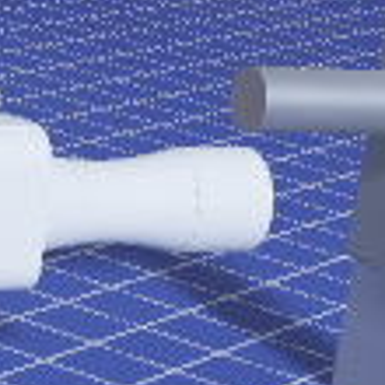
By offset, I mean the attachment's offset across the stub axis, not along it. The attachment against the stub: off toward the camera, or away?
toward the camera
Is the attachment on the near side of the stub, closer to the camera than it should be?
Yes
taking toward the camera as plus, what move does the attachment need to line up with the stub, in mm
-3.6 mm
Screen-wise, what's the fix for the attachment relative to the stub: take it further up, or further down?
Take it further up on the screen.
